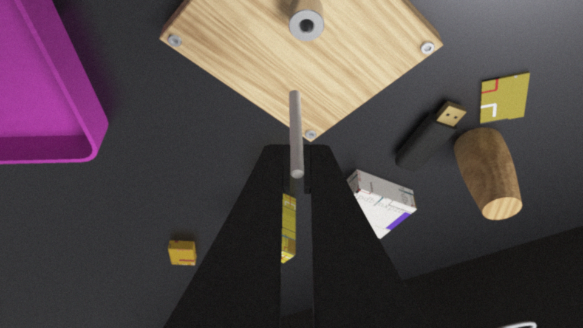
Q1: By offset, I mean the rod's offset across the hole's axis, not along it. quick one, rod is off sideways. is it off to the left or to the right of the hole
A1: to the left

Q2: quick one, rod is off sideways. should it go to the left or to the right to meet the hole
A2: to the right

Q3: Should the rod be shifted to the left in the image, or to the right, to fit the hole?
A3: It should be shifted to the right.

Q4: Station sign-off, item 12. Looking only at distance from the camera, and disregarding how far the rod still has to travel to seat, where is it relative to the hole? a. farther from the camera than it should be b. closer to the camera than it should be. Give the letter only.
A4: a

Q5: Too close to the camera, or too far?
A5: Too far.

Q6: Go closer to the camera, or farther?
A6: Closer.

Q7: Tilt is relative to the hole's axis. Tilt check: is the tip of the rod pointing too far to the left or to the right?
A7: left

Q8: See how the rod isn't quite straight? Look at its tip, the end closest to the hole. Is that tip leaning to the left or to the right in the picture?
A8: Left

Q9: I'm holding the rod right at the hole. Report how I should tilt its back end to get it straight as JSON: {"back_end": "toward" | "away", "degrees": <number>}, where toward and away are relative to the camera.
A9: {"back_end": "toward", "degrees": 3}
